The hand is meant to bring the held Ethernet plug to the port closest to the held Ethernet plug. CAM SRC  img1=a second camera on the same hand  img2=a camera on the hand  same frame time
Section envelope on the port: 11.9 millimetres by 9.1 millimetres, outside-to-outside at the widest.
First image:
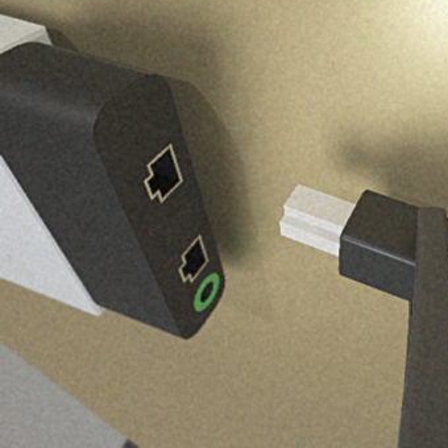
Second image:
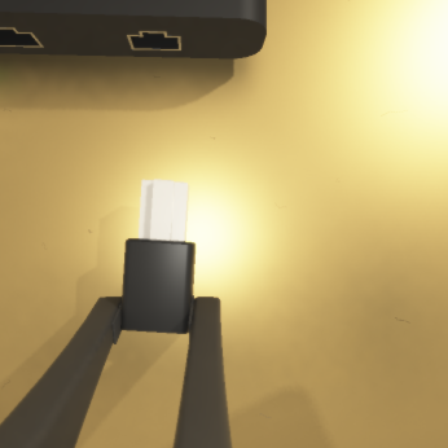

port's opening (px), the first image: (165, 173)
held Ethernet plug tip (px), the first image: (291, 209)
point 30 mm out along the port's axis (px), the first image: (271, 207)
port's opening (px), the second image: (155, 42)
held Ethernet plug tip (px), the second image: (166, 182)
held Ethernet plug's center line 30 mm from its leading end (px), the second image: (159, 297)
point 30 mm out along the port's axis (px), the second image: (155, 158)
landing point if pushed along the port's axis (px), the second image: (166, 41)
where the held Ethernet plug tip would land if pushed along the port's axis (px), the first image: (159, 167)
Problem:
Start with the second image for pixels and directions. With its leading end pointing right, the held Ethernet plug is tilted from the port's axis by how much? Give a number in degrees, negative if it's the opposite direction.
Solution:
4
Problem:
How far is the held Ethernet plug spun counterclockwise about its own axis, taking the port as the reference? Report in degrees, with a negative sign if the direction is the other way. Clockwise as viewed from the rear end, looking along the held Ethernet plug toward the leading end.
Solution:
3
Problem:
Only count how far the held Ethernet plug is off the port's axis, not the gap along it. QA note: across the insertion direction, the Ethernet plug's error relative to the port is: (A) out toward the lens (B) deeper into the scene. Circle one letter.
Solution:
A
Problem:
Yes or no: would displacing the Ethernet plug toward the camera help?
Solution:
No
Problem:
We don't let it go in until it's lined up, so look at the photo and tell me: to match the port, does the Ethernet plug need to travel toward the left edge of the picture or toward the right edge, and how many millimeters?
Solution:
Toward the left edge, 2.9 mm
